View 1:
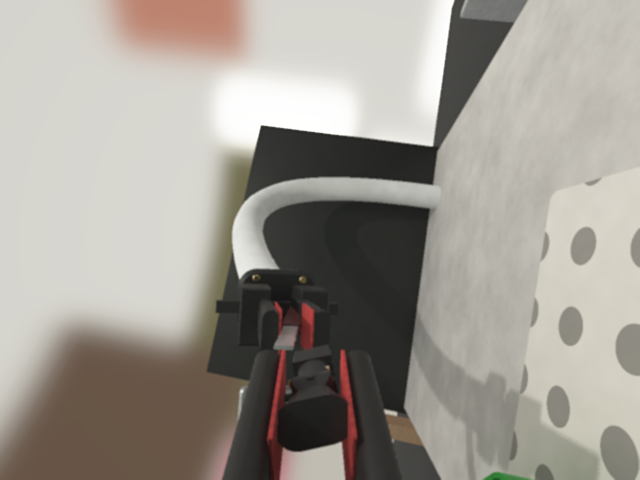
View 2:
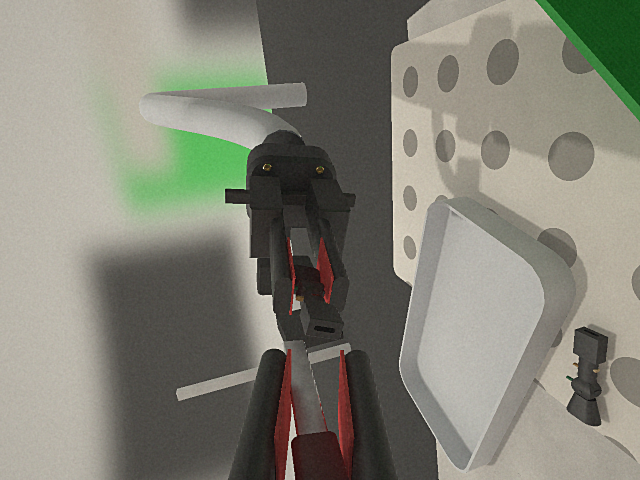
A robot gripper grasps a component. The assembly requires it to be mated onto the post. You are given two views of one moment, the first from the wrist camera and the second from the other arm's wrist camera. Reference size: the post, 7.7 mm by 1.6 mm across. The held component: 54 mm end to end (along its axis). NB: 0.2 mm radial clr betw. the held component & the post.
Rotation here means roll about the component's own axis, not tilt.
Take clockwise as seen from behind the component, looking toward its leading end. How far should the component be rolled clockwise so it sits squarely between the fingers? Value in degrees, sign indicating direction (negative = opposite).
+12

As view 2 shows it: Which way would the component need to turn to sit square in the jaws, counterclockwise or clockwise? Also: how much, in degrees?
12° counterclockwise

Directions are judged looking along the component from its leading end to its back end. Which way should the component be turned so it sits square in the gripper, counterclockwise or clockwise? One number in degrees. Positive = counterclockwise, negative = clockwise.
+12

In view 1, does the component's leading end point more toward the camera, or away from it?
away
